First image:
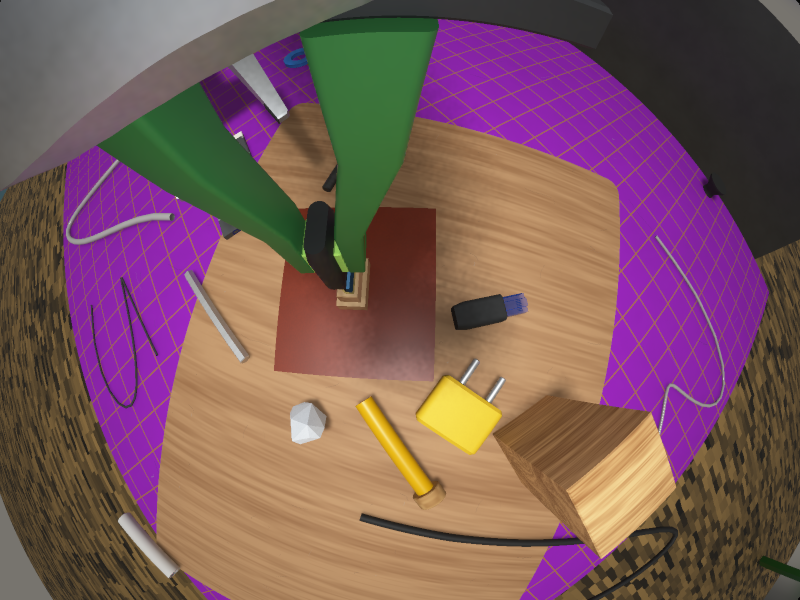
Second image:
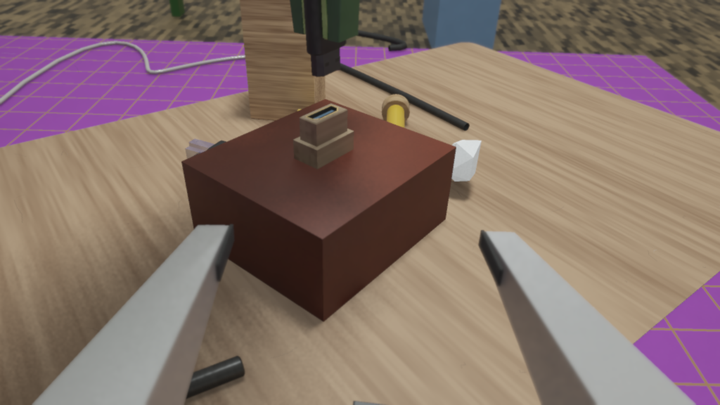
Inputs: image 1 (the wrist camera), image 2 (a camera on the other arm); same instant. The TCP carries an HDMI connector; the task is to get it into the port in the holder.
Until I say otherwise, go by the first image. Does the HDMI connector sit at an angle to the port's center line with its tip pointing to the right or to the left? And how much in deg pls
left, 2 deg
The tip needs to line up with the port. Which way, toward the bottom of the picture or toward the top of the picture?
up
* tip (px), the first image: (340, 271)
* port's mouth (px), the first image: (348, 275)
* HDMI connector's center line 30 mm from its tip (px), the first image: (322, 237)
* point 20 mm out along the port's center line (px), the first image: (338, 260)
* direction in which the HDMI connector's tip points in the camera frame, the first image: [0.00, 0.23, 0.97]
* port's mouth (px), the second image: (323, 112)
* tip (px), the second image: (328, 71)
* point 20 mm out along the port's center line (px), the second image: (323, 64)
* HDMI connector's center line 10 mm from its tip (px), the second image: (326, 46)
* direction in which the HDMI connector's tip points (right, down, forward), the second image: [0.01, 0.83, 0.56]
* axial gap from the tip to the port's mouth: 16.2 mm
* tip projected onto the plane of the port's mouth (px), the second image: (328, 110)
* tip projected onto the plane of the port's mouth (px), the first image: (348, 282)
